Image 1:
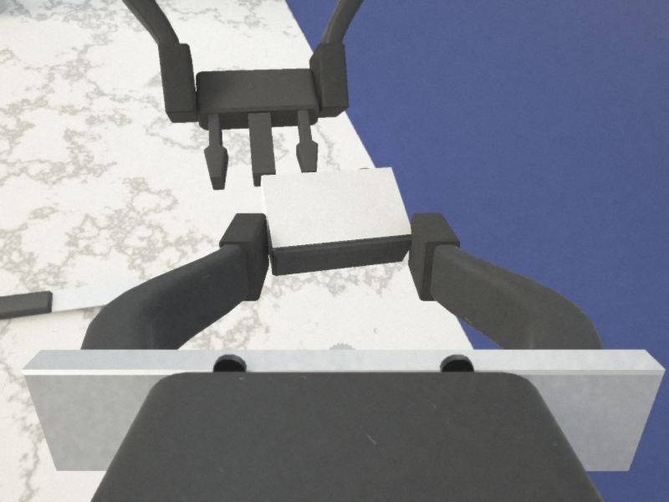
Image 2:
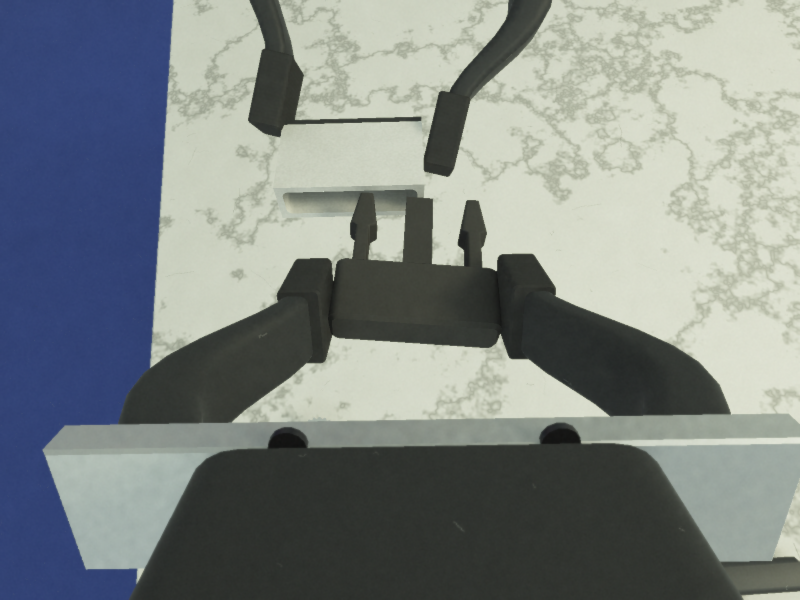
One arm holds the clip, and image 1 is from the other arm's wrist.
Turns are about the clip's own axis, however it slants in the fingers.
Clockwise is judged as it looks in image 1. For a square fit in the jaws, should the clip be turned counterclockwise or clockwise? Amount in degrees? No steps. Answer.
Clockwise, 4 deg

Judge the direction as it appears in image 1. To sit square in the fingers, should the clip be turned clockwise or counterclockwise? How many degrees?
Clockwise, 4 deg

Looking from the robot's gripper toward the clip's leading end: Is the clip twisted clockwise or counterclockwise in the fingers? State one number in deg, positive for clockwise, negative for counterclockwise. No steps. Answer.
4
